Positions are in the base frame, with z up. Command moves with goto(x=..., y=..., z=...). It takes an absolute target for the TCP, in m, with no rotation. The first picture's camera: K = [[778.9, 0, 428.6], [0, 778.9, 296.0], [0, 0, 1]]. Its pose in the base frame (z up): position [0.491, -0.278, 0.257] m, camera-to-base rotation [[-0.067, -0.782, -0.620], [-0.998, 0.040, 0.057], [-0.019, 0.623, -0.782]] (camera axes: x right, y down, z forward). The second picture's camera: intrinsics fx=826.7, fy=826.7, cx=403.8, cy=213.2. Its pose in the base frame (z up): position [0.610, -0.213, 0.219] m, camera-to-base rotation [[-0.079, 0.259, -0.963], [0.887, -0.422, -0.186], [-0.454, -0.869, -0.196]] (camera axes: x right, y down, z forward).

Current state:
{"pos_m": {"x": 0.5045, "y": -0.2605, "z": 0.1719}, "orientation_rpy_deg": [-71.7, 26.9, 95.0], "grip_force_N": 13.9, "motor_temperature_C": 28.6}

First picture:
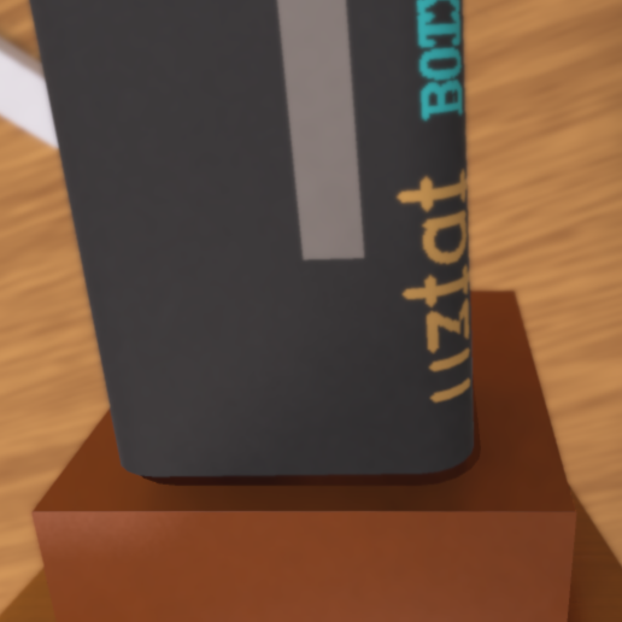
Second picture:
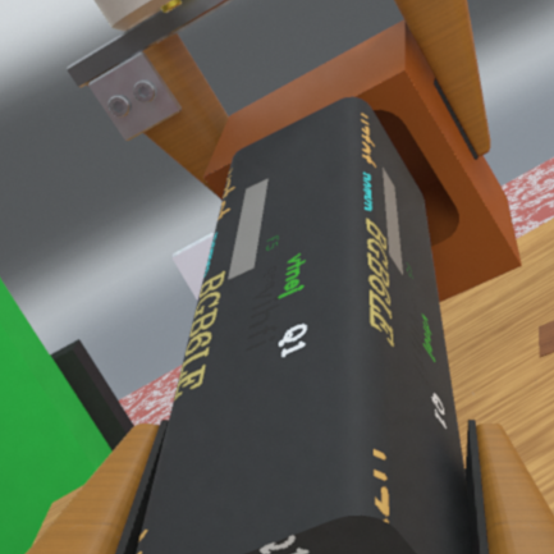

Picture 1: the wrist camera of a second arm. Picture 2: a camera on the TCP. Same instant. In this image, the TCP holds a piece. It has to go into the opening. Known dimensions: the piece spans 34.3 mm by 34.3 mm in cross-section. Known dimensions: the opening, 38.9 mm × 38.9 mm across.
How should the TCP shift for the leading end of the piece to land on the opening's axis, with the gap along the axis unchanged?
goto(x=0.5017, y=-0.2588, z=0.1621)
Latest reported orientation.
[-71.7, 26.9, 95.0]
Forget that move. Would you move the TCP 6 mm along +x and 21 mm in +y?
goto(x=0.5105, y=-0.2395, z=0.1719)
